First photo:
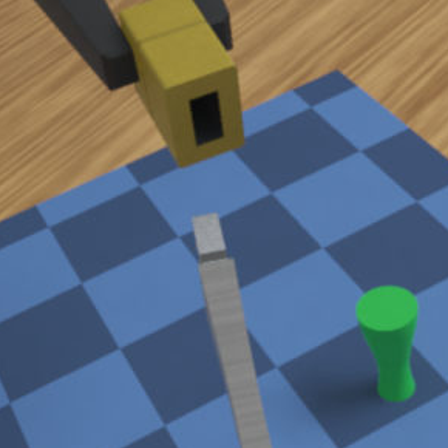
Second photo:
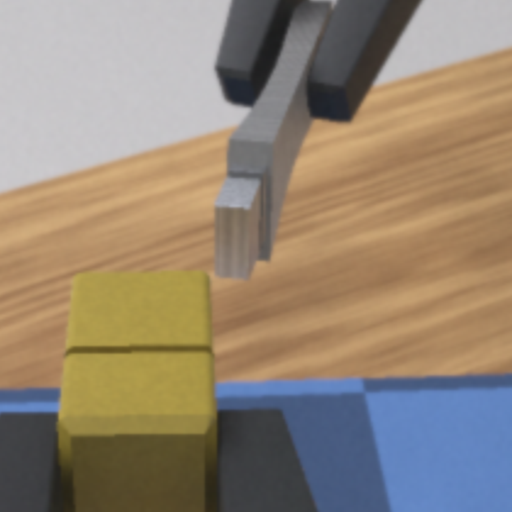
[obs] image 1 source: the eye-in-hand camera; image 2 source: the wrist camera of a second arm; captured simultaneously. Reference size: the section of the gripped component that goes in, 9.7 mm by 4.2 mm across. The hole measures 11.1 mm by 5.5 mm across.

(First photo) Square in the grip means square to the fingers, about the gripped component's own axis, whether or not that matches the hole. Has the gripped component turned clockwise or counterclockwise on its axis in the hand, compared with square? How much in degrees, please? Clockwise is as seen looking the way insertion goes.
Clockwise, 1 degree

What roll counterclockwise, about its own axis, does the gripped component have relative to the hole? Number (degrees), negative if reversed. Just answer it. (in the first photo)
0

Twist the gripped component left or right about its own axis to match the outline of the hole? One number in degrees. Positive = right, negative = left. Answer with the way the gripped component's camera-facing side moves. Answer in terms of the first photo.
0

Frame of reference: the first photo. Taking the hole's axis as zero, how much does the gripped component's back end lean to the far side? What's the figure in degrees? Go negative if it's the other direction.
1

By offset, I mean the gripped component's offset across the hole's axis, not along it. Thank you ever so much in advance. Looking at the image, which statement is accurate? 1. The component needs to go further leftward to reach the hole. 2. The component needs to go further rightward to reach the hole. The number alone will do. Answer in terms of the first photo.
2

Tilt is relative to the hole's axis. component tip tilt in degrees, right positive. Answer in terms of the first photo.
14

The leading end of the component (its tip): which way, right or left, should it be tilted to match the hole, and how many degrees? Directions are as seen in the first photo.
Left, 14°

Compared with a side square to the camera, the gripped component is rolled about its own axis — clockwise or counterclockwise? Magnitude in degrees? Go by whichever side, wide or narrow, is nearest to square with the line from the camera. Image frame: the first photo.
Clockwise, 2 degrees
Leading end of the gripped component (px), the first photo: [206, 231]
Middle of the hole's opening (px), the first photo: [206, 119]
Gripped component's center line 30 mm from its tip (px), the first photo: [242, 390]
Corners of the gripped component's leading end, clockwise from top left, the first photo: [192, 217], [216, 212], [220, 245], [197, 250]
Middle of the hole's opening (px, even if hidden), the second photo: [143, 351]
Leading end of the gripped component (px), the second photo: [231, 243]
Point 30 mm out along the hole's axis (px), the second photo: [146, 206]
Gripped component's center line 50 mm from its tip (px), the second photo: [294, 92]
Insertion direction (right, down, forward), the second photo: [-0.01, 0.51, -0.86]
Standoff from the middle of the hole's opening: 2.31 cm
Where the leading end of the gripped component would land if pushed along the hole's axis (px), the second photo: [240, 359]
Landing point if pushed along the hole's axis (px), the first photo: [156, 142]

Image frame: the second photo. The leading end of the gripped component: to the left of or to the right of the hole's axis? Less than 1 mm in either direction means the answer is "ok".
Right

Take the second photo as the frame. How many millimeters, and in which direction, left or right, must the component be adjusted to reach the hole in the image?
9.8 mm, left
